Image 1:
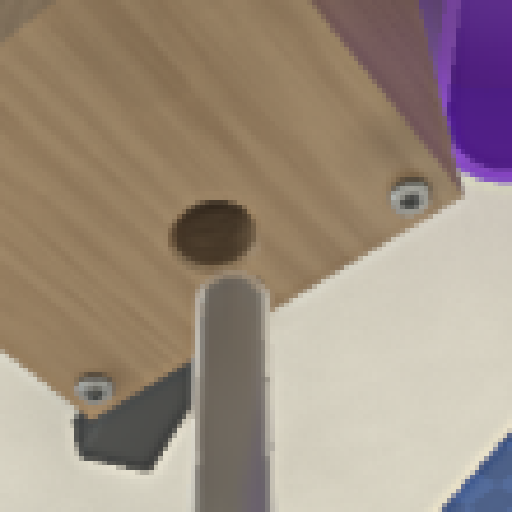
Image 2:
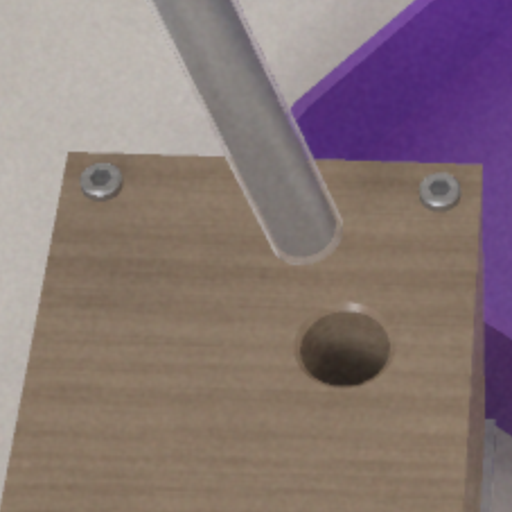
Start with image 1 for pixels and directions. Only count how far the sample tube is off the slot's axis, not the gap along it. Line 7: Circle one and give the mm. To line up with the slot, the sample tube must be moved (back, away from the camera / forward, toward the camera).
Back, away from the camera, 5.3 mm

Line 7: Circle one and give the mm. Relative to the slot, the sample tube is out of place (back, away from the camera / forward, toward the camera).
Forward, toward the camera, 5.3 mm

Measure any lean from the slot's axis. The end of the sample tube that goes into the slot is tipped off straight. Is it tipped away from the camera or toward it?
away

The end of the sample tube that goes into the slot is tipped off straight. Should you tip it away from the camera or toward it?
toward

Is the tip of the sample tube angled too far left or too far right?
Too far right

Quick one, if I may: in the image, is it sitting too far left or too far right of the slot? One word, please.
right

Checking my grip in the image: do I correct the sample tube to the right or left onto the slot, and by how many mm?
Left, 1.3 mm

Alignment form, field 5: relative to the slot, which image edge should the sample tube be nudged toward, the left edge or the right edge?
Left edge
